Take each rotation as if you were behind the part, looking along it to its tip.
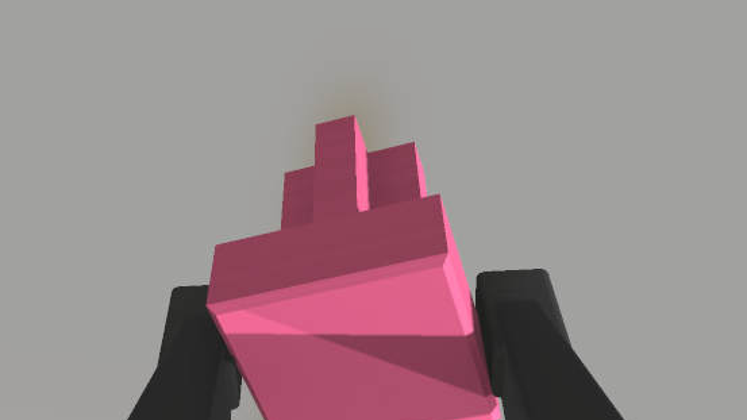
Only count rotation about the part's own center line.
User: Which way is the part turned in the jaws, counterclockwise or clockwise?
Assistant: counterclockwise
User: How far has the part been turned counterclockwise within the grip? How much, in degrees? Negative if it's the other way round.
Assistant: +13.6
